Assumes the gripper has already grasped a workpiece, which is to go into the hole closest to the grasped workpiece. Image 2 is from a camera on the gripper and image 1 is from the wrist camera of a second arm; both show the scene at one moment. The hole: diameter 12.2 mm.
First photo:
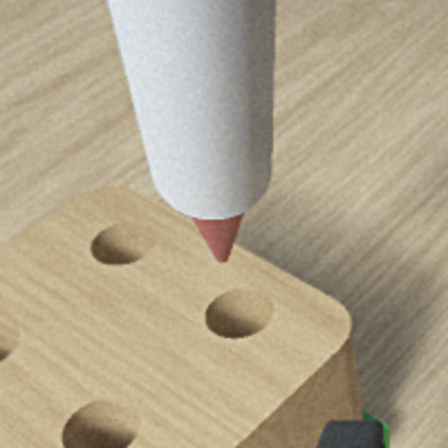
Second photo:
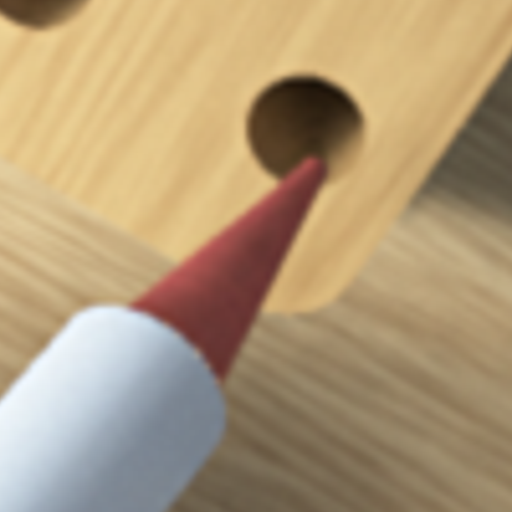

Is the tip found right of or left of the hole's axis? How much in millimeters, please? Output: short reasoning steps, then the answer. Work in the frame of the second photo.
Tip at (318, 168), hole at (306, 132)
Gap along the axis ≈ 11.7 mm
Pushed straight in, it lands at (326, 120)
Its miss has a component of 17.9 px right
Scale that way ≈ 10.1 px/mm
Offset = 17.9 / 10.1 = 1.8 mm
Answer: right, 1.8 mm
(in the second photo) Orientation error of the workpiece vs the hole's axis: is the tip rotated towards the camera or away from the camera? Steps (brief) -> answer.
Tip at (318, 168)
30 mm back along its center line: (158, 366)
If it were straight, that would be at (288, 318)
The difference has a component of 94.6 px away from the camera
At about 10.7 px/mm, that's 94.6 / 10.7 = 8.8 mm
Its tail end leans asin(8.8 / 30) = 17° that way, so its tip points towards the camera
Answer: towards
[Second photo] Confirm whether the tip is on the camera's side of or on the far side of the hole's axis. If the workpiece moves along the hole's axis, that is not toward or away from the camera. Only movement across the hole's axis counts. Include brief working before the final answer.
The second photo: tip at (318, 168), hole at (306, 132)
The first photo: tip at (222, 256), hole at (239, 312)
Let g be the gap along the axis, d the offset away from the second photo's camera, and s the offset to the right in the second photo
s ≈ 1.8 mm
In the second photo it looks 3.0 mm out along the axis: 0.39 g + 0.92 d - 0.01 s = 3.0
In the first photo it looks 9.8 mm out along the axis: 0.7 g - 0.4 d + 0.59 s = 9.8
Solving: g = 11.6 mm, d = -1.6 mm
Answer: camera's side
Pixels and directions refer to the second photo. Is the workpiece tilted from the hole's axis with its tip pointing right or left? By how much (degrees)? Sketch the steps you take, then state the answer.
Tip at (318, 168)
30 mm back along its center line: (158, 366)
If it were straight, that would be at (288, 318)
The difference has a component of 119.3 px left
At about 12.11 px/mm, that's 119.3 / 12.11 = 9.9 mm
Its tail end leans asin(9.9 / 30) = 19° that way, so its tip points right
Answer: right, 19°
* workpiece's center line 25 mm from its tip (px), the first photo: (215, 190)
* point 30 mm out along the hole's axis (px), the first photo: (203, 178)
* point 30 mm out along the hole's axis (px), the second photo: (277, 266)
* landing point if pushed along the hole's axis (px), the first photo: (235, 304)
